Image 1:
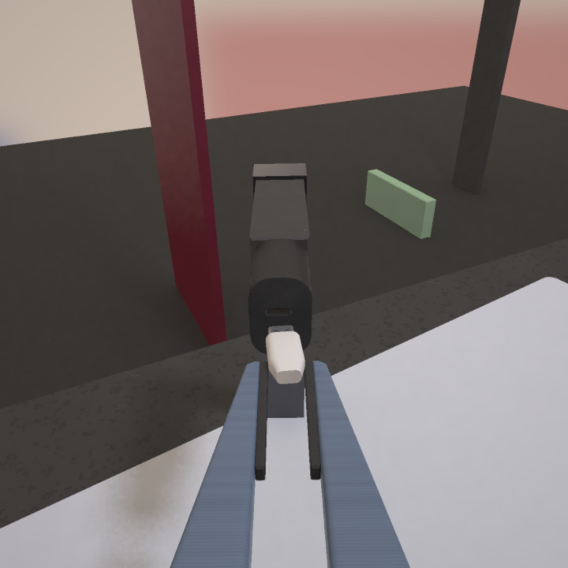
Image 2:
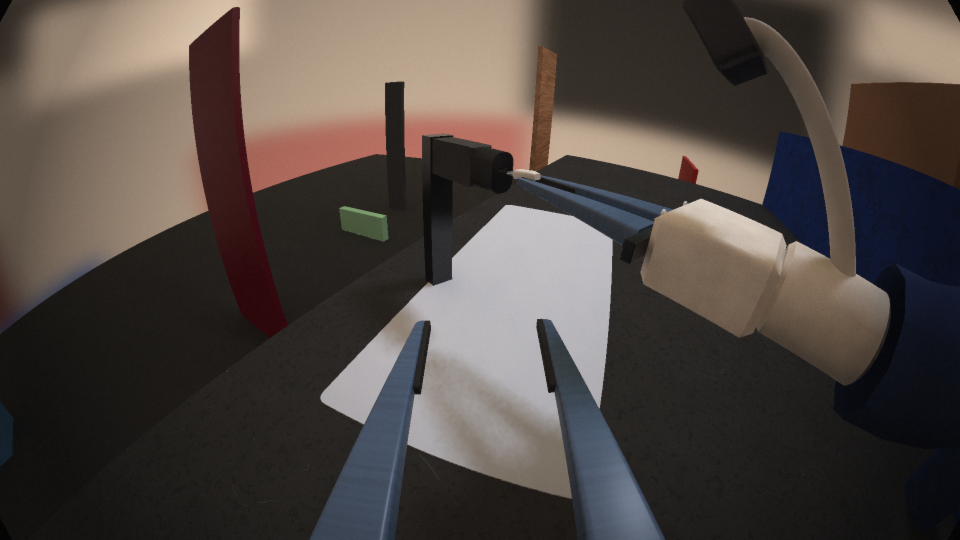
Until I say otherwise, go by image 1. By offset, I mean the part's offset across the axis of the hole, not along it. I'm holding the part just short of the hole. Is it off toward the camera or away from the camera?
It's off away from the camera.

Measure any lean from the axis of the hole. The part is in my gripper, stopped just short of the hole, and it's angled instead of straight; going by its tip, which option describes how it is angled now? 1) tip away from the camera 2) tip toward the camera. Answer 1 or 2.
1

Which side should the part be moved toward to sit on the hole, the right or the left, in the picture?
left

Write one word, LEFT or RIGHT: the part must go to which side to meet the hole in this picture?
LEFT

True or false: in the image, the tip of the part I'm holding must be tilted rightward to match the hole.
True

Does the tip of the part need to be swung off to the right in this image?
Yes.

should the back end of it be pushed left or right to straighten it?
left
